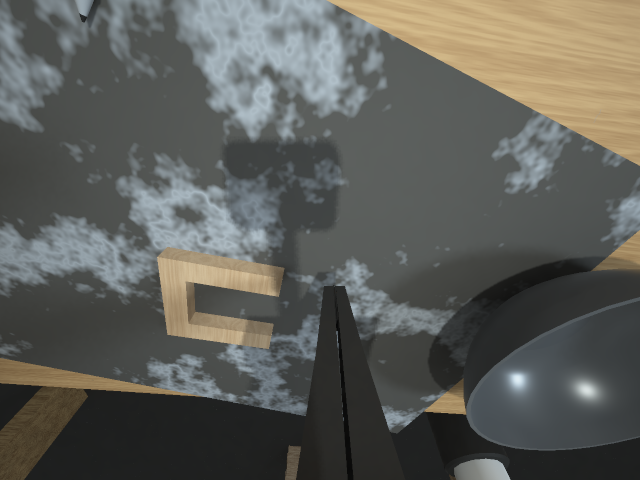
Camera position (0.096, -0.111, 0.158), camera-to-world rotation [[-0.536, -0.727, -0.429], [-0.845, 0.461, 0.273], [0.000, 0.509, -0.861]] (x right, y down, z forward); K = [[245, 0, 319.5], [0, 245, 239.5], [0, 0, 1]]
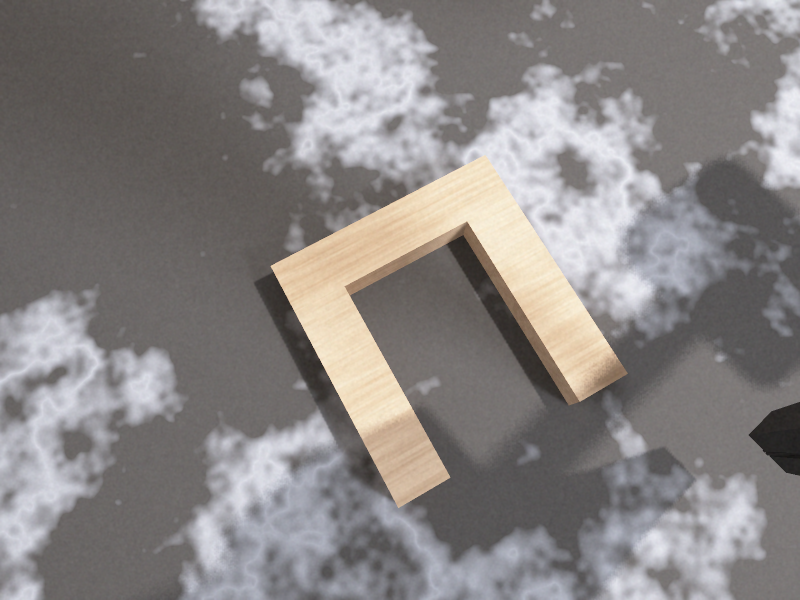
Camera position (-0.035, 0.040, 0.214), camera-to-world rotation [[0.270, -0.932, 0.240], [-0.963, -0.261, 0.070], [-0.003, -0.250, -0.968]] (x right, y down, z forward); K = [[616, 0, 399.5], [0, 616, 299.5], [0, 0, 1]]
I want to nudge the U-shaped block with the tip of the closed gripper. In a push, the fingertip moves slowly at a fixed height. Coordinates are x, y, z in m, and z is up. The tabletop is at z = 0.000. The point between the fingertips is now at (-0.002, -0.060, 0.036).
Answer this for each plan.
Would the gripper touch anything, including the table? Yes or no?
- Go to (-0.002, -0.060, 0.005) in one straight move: No
